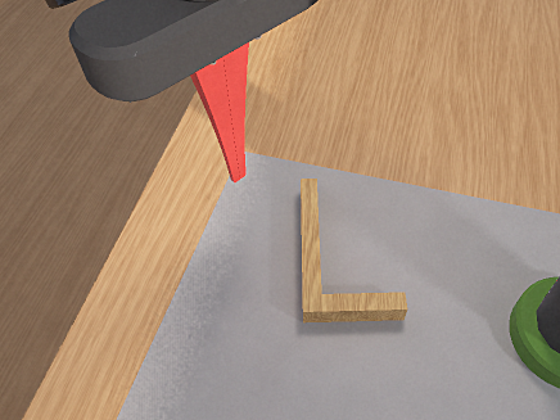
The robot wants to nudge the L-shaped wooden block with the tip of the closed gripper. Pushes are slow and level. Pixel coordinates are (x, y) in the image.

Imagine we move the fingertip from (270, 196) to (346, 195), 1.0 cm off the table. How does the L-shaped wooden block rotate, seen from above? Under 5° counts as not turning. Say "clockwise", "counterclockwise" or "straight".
clockwise

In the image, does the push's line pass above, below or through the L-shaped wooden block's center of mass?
Above it

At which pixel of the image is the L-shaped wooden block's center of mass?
(327, 264)
